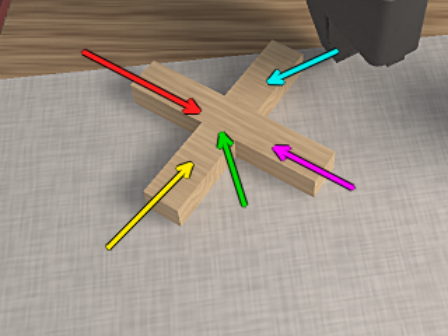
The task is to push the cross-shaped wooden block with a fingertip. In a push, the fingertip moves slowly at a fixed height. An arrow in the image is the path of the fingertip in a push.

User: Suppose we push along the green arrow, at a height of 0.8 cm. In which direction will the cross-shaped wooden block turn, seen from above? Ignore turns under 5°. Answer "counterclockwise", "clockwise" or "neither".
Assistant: clockwise
